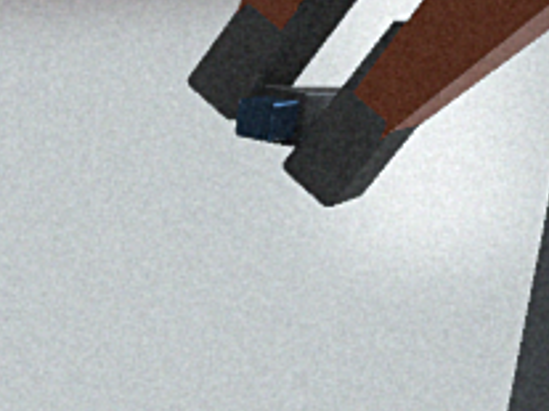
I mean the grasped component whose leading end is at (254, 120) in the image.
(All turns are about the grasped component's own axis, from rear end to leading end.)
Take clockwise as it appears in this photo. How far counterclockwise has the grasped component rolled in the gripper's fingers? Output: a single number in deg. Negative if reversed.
30
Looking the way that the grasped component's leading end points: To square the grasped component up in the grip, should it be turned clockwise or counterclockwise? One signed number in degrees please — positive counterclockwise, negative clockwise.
30
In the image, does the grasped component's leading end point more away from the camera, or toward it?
toward
